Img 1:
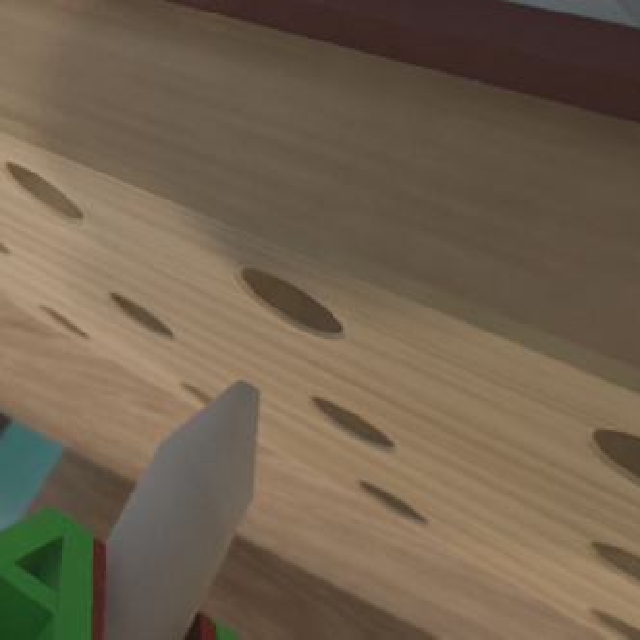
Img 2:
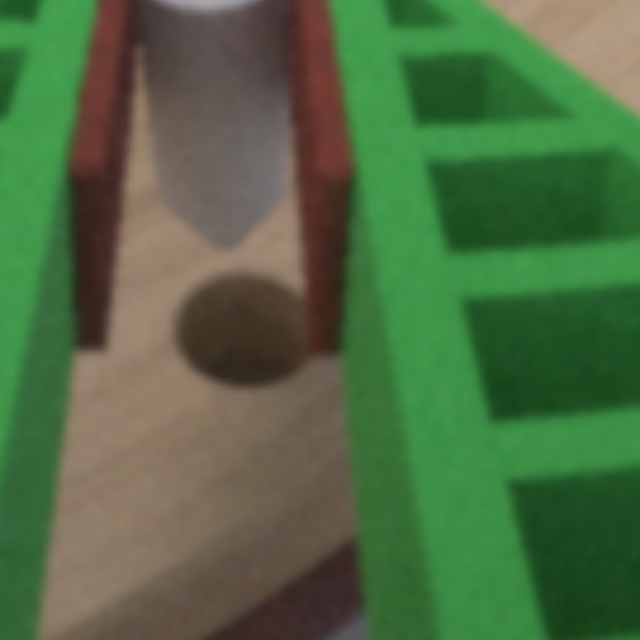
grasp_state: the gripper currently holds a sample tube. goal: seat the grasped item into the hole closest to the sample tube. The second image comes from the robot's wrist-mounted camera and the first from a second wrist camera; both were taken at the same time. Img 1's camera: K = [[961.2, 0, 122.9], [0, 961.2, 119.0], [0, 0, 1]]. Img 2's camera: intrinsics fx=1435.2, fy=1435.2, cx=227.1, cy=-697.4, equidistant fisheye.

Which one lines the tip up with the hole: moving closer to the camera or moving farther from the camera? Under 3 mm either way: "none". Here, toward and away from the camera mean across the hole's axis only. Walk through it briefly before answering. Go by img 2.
Img 2: tip at [225, 238], hole at [246, 328]
Img 1: tip at [249, 386], hole at [288, 304]
Let g be the gap along the axis, d the offset away from img 2's camera, and s the offset to the right in img 2
s ≈ -2.2 mm
In img 2 it looks 8.3 mm out along the axis: 0.49 g + 0.87 d + 0.01 s = 8.3
In img 1 it looks 10.0 mm out along the axis: 0.96 g + 0.27 d - 0.08 s = 10.0
Solving: g = 9.0 mm, d = 4.5 mm
=> closer

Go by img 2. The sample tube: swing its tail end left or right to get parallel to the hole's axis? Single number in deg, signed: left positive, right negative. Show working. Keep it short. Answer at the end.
Tip at [225, 238]
30 mm back along its center line: [212, 25]
If it were straight, that would be at [231, 25]
The difference has a component of 18.9 px left
At about 13.6 px/mm, that's 18.9 / 13.6 = 1.4 mm
Its tail end leans asin(1.4 / 30) = 3° that way, so its tip points right
=> -3

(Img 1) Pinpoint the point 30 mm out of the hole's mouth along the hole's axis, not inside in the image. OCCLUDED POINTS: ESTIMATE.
[142, 556]

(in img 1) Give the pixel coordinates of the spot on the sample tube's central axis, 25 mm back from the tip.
[137, 603]

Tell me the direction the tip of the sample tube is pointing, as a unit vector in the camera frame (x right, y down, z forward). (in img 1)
[0.50, -0.79, 0.34]

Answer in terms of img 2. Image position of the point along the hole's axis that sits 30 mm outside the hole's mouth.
[256, 143]

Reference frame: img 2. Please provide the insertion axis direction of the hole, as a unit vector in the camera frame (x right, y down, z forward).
[-0.02, 0.94, 0.34]

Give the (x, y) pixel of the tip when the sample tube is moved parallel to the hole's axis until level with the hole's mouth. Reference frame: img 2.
[224, 287]

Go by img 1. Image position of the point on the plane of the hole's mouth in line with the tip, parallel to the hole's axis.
[288, 318]

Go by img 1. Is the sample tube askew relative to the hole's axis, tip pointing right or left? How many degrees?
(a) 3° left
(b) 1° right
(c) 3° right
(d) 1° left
a

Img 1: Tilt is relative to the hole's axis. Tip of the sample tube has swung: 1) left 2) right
1
